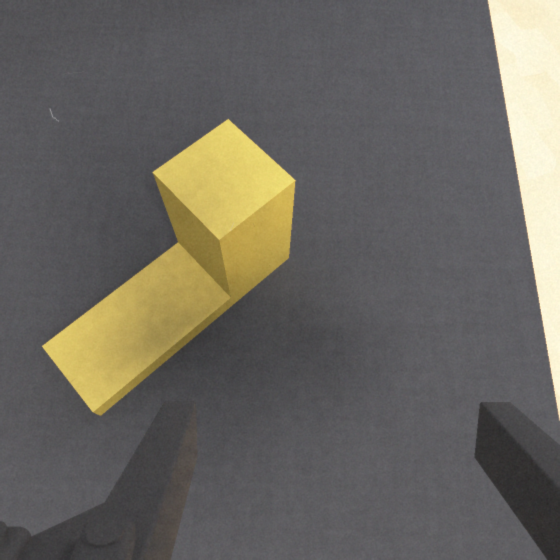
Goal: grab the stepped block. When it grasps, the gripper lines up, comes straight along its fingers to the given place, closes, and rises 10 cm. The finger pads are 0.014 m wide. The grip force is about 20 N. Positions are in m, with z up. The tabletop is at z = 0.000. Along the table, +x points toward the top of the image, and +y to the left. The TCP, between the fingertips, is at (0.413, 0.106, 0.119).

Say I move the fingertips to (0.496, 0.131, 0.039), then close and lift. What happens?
It slips out as the fingers close.

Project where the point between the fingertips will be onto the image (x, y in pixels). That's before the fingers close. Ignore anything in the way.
(249, 250)

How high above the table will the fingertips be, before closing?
0.039 m

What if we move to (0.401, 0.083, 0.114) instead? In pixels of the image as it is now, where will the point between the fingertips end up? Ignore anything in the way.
(441, 492)

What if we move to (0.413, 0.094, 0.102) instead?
(376, 438)

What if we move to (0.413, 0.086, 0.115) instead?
(424, 432)

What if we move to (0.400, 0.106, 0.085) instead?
(324, 493)
